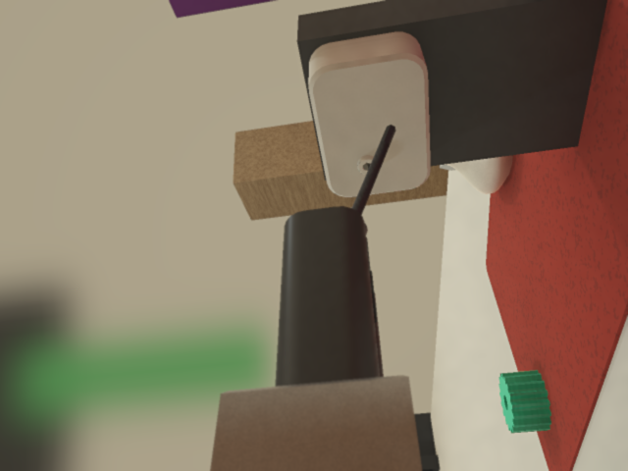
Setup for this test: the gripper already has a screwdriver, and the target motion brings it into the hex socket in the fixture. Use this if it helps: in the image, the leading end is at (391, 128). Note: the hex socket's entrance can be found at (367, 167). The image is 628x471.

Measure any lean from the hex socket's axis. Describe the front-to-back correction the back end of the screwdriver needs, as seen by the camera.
Leaning toward the camera
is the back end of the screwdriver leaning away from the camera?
yes
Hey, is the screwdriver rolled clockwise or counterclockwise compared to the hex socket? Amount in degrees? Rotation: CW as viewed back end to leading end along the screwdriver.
Hard to tell from this view: somewhere between 22° clockwise and 11° counterclockwise. A closer look or another angle would help.
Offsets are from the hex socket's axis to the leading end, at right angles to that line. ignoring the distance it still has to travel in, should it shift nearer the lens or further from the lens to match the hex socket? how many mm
further from the lens, 28.1 mm
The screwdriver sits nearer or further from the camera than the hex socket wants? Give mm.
Nearer, 28.1 mm.
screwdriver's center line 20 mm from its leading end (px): (376, 163)
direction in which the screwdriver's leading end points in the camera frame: [0.34, -0.73, 0.60]
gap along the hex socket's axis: 16.1 mm
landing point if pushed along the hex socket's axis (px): (387, 104)
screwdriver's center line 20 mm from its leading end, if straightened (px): (397, 161)
